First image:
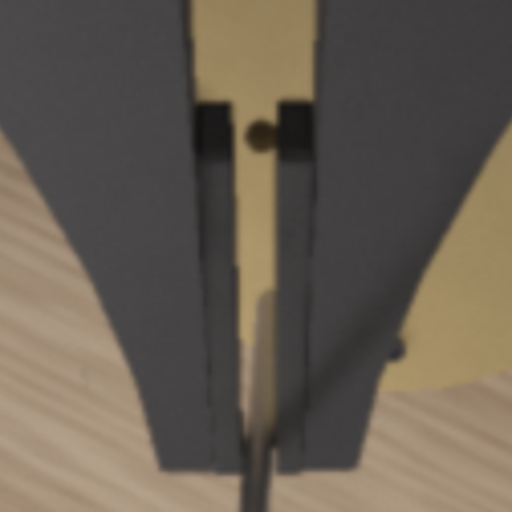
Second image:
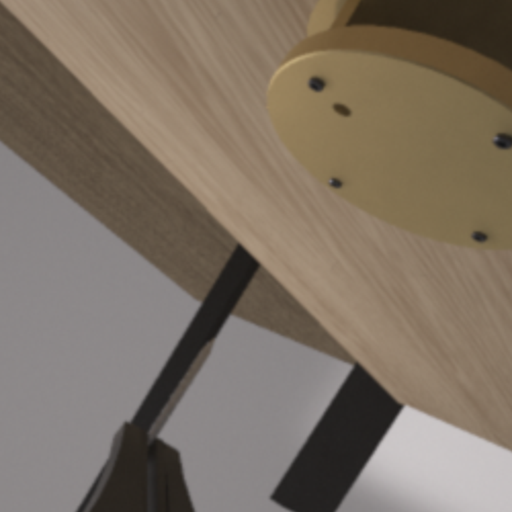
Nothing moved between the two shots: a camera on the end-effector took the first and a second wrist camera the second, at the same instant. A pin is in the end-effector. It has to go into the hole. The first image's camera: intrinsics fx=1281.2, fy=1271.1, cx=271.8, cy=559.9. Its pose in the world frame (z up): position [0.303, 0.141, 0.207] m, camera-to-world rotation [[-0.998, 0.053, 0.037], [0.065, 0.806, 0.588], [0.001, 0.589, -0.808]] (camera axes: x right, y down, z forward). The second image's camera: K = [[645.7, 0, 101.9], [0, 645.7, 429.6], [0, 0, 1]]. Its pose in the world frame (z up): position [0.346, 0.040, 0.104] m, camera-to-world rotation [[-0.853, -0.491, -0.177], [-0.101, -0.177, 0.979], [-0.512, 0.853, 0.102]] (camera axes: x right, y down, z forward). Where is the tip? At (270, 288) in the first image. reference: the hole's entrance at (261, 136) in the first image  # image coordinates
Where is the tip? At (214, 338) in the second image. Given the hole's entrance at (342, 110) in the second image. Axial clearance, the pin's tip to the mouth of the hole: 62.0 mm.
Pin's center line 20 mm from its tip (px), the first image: (263, 381)
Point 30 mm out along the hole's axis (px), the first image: (260, 214)
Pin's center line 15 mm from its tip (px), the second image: (180, 391)
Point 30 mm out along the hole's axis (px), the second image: (274, 221)
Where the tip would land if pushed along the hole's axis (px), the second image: (355, 107)
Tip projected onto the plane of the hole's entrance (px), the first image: (270, 104)

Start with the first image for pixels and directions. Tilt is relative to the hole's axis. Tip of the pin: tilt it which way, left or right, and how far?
2° to the left

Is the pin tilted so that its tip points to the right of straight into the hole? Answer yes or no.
yes

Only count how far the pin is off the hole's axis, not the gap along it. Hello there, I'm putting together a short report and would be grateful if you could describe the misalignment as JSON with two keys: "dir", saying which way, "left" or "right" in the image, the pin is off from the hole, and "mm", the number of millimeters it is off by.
{"dir": "right", "mm": 1.1}

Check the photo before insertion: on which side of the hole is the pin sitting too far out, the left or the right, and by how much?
The right, 1.1 mm

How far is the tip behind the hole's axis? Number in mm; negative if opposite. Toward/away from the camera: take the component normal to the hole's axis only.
-4.5

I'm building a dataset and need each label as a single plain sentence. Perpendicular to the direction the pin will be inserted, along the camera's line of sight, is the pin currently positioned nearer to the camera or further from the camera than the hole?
It is positioned nearer to the camera.

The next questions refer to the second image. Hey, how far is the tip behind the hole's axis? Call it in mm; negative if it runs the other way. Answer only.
-3.9

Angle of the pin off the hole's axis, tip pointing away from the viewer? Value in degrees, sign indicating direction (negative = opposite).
1
